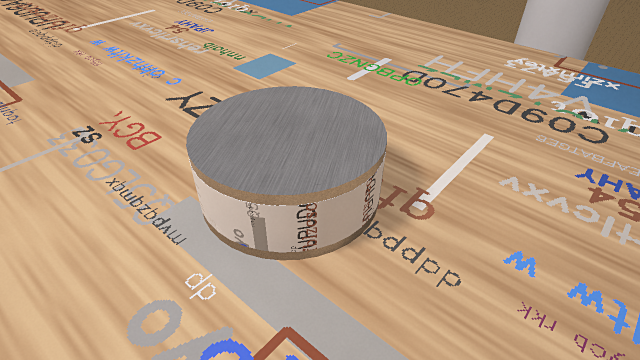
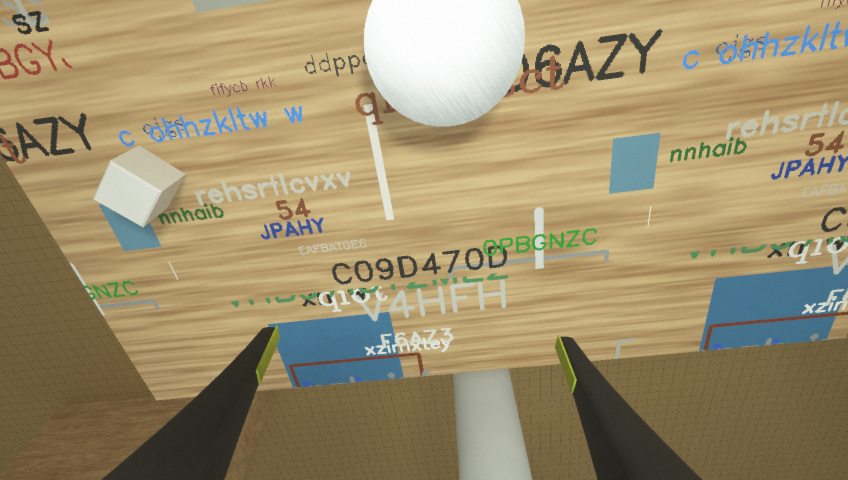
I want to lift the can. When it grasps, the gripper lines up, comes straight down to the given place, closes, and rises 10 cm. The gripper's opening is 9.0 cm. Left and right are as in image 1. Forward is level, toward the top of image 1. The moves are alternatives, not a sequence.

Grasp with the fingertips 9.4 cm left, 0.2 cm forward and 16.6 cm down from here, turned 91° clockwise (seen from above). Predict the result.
The fingers miss it, and close on air.

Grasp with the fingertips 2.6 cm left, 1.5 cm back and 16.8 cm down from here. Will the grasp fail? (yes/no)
yes

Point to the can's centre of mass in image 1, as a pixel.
(289, 162)

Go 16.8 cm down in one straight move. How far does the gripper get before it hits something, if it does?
All the way

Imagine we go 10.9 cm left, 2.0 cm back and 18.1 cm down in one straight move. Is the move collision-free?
No.
